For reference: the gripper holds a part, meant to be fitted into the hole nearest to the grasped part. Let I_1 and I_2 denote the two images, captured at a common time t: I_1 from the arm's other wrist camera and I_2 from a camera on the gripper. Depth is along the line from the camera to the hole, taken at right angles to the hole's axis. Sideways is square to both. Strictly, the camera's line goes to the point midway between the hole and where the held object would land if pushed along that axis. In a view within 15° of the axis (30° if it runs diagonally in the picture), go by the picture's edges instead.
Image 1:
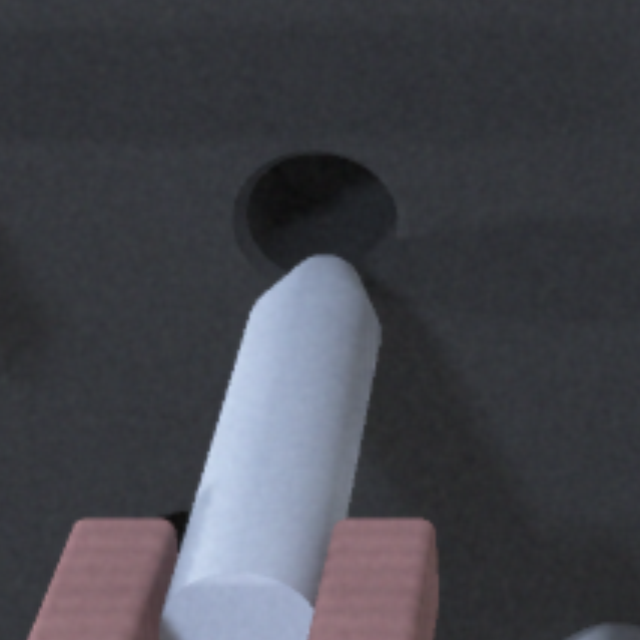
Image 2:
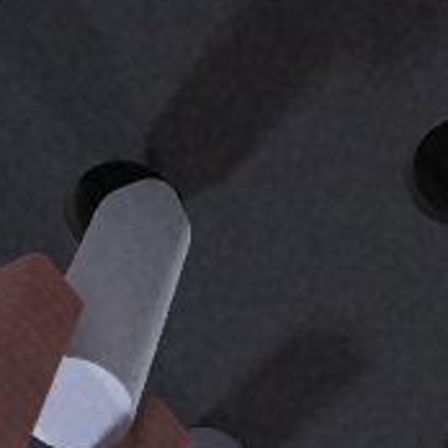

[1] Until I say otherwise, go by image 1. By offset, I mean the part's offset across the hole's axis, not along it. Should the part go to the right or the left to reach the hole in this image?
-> The left
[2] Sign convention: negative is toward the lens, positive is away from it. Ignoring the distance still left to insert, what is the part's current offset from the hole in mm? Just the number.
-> 4
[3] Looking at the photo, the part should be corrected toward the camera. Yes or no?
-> Yes
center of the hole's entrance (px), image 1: (320, 224)
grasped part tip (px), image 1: (326, 283)
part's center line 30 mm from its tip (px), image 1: (256, 569)
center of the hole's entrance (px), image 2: (125, 213)
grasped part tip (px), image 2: (153, 200)
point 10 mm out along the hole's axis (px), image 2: (105, 262)
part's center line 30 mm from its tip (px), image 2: (88, 367)
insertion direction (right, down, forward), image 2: [0.09, -0.57, 0.81]
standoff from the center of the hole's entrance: 2 mm
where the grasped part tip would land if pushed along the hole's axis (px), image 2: (156, 194)
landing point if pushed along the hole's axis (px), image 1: (329, 271)
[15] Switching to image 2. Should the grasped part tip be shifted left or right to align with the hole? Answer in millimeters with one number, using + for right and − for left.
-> -2
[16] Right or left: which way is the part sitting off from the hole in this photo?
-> right
